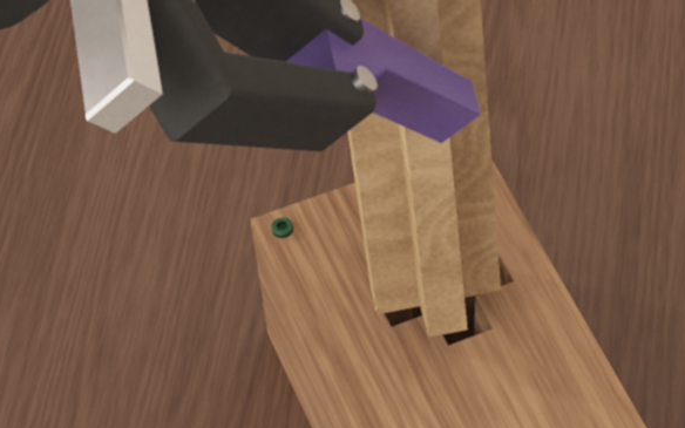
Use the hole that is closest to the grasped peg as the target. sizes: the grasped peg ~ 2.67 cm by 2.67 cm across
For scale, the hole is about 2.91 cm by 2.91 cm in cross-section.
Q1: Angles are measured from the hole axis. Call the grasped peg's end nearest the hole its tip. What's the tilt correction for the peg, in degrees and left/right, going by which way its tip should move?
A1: 4° left
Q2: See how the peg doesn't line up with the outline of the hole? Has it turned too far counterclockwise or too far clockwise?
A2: clockwise
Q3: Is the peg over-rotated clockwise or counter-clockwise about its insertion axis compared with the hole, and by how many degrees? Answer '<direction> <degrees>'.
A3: clockwise 12
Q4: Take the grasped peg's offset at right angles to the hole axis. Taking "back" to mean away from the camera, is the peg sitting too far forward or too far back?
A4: too far forward
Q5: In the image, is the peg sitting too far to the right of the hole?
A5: No
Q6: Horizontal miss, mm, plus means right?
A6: -2 mm
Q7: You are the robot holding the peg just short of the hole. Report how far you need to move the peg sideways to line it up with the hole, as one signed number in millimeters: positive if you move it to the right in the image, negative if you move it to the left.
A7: +2 mm
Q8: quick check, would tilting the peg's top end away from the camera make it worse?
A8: yes
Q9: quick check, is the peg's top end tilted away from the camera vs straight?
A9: yes
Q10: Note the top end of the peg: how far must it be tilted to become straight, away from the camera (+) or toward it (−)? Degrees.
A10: -10°
